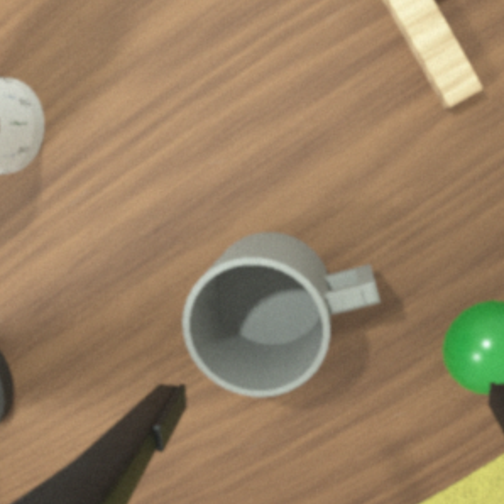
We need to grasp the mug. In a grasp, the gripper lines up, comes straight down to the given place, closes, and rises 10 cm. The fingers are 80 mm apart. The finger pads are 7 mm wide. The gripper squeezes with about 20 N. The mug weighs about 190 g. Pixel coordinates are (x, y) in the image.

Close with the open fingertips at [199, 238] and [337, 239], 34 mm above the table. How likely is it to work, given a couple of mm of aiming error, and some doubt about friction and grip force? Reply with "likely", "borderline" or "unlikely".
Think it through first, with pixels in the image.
Way in: clear.
The fingers overlap it by 41 mm from their tips.
They only catch its edge, so the first finger pushes it aside.
Answer: unlikely
